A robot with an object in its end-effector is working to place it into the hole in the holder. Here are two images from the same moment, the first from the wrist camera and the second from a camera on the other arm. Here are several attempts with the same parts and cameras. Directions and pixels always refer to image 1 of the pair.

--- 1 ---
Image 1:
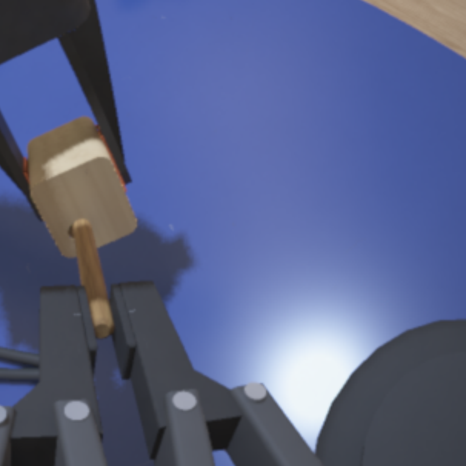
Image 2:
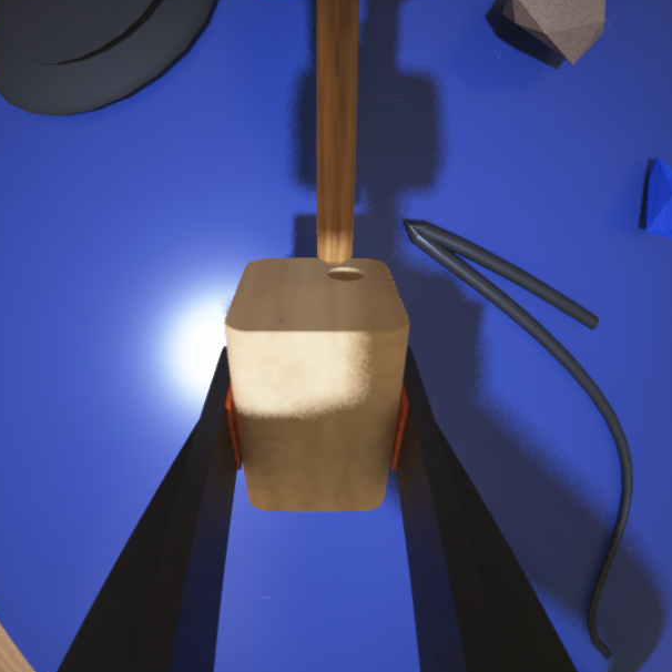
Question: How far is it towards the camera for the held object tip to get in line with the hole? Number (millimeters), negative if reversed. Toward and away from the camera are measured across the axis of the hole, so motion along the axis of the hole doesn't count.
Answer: -4
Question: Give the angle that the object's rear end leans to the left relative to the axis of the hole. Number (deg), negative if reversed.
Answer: +1
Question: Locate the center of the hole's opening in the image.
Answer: [78, 231]

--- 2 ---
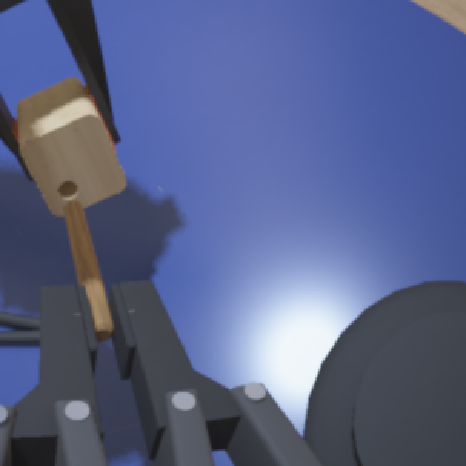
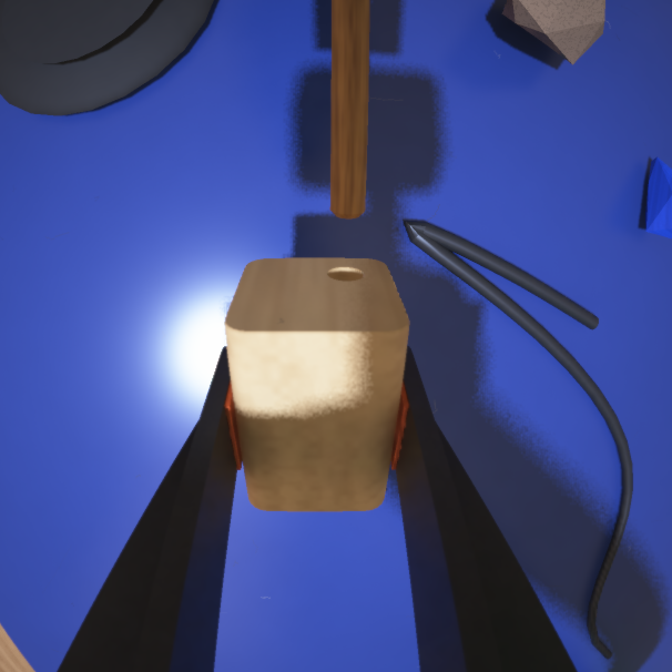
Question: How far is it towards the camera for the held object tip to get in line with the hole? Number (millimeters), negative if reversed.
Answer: 0
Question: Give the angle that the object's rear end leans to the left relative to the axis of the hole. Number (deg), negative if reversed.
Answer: 0
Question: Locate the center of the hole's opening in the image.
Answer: [68, 190]
